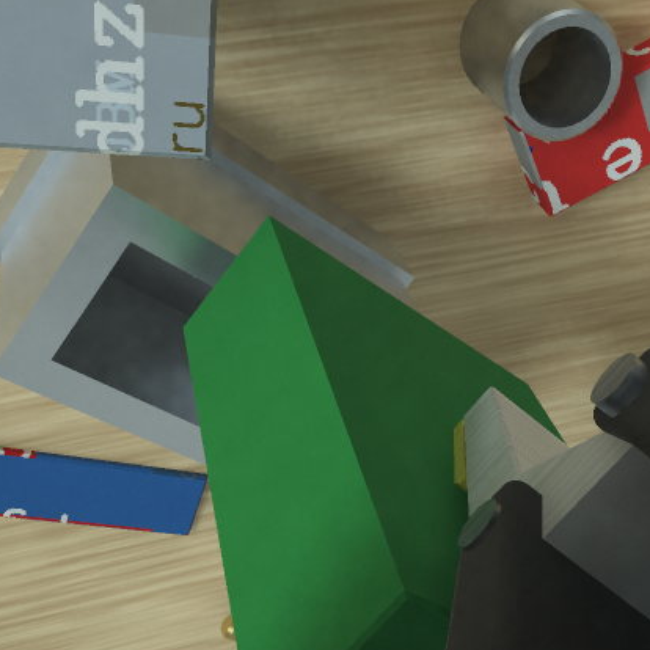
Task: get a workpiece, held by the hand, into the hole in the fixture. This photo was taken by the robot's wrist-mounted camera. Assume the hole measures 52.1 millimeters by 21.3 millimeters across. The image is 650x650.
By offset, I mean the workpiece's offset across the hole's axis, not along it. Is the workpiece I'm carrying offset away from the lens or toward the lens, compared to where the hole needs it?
It's offset toward the lens.

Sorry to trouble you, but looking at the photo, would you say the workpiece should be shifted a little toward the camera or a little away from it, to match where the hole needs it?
away

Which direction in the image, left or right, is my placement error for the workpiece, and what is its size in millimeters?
Right, 18.1 mm
